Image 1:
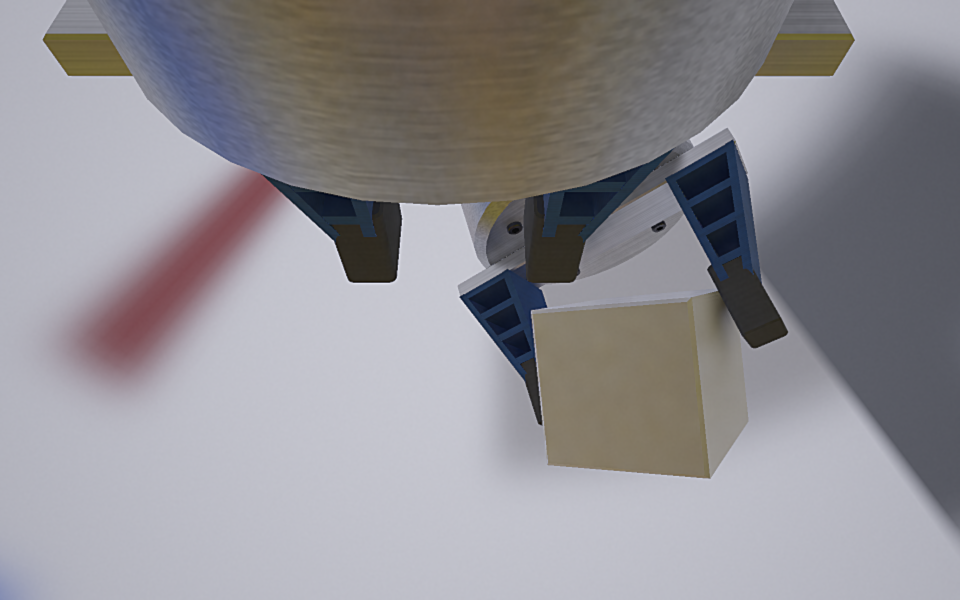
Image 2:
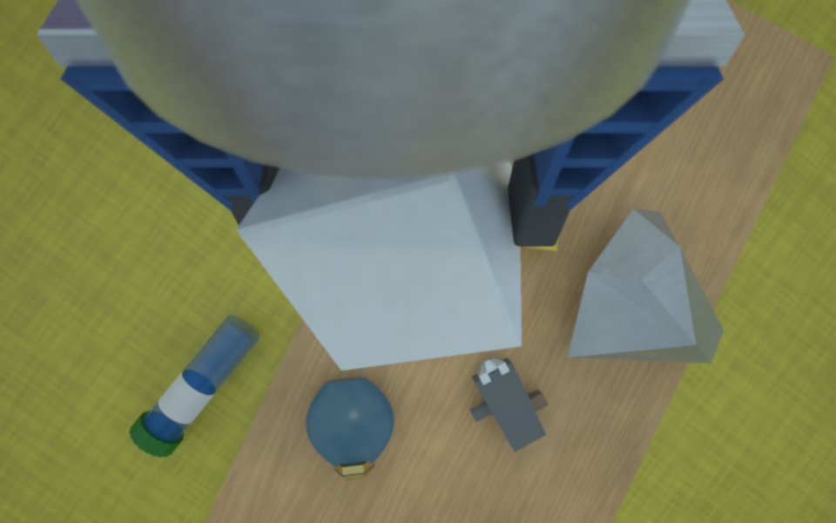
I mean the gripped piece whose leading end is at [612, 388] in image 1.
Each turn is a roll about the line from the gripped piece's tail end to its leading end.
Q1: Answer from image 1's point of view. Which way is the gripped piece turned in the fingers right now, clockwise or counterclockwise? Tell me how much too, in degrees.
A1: Clockwise, 21.8°
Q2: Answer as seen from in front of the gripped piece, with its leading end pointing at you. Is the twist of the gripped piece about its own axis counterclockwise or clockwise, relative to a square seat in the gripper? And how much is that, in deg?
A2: Clockwise, 21.8°
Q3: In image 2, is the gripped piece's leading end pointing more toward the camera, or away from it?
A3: Away
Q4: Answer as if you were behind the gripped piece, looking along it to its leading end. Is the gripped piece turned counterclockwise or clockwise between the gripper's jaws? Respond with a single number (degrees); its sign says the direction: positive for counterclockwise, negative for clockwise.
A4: 21.8
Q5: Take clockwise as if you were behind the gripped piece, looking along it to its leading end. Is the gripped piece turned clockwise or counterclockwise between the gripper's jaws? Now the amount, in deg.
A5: Counterclockwise, 21.8°
